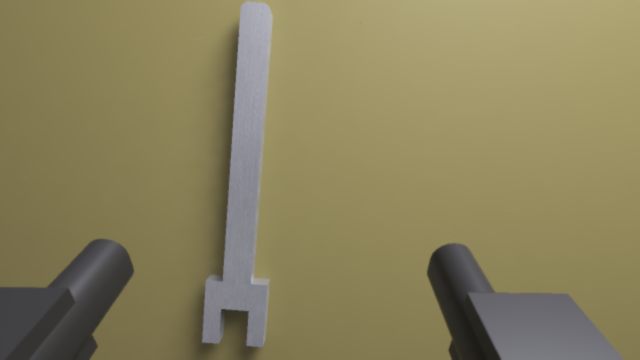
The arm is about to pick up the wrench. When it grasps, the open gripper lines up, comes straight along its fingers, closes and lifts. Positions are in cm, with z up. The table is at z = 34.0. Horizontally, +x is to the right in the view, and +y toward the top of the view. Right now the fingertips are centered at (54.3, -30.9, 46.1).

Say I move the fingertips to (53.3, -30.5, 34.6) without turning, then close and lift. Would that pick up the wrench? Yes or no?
Yes

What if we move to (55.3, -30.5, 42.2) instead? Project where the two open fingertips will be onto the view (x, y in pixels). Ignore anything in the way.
(213, 219) and (417, 221)

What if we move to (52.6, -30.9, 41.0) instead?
(160, 222) and (348, 224)
